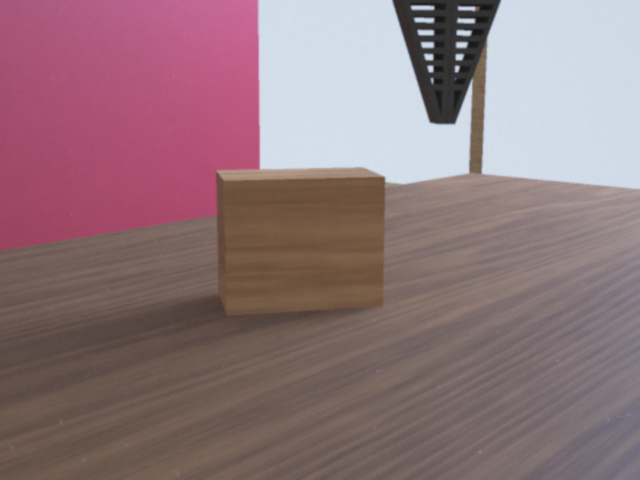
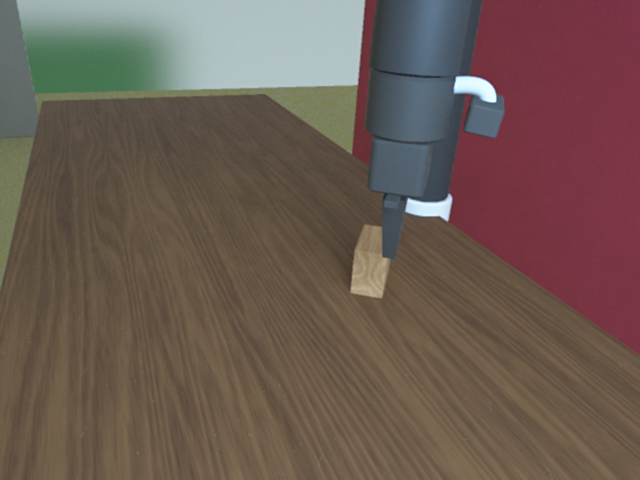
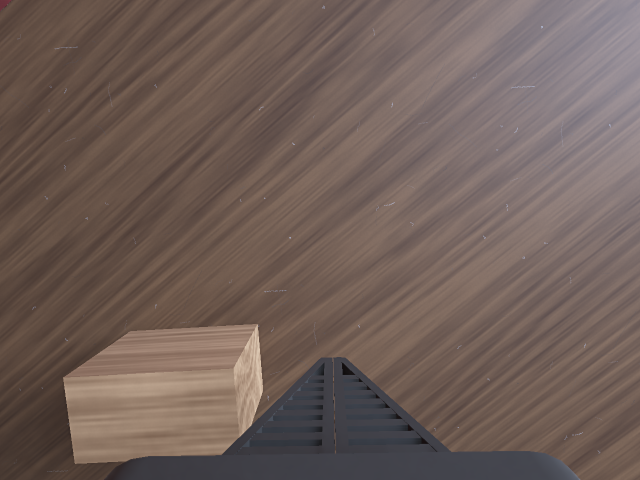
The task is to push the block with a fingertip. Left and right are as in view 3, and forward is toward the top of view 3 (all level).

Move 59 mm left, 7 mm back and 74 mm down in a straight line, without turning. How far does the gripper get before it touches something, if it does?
About 47 mm
